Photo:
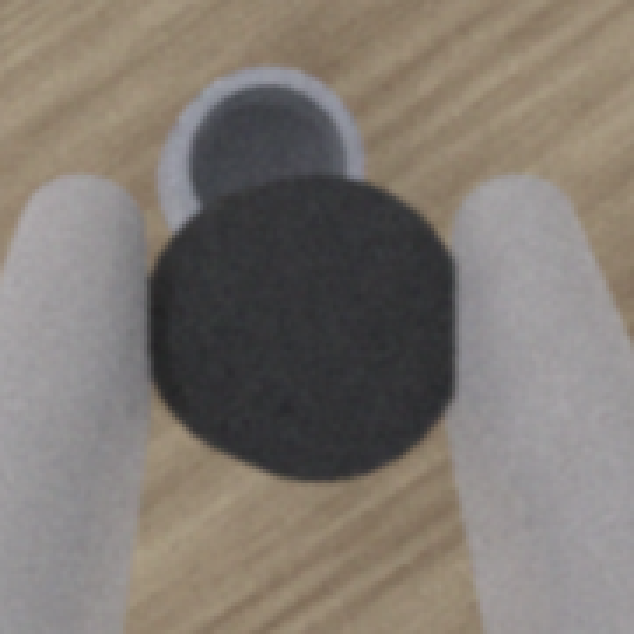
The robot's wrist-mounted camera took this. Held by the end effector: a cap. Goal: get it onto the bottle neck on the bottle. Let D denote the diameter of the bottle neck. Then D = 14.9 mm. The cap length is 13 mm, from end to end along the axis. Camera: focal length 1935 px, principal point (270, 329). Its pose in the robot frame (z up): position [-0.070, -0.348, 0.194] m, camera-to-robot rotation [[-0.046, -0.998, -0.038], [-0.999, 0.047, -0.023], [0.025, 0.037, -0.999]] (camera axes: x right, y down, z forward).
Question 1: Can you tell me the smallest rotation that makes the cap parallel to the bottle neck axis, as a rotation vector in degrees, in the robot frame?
[-11, 0, 0]

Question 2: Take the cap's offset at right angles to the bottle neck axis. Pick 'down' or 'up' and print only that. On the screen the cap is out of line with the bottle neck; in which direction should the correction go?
up

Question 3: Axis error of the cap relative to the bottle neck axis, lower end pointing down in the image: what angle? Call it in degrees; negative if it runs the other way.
1

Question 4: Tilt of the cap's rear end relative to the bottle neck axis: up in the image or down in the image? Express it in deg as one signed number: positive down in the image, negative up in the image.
-1

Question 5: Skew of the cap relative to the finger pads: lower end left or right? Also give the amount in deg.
left, 12 deg

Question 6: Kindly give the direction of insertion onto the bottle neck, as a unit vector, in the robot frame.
[0.00, 0.00, -1.00]

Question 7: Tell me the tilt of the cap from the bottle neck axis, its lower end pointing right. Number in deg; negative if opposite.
-11
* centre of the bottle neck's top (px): (267, 164)
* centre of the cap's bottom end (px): (278, 325)
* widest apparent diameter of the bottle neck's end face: 195 px
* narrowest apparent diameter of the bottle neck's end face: 193 px
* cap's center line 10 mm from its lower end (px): (311, 328)
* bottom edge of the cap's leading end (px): (278, 465)
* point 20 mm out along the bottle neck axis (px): (274, 149)
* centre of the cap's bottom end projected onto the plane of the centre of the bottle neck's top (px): (274, 320)
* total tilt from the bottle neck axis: 11 deg
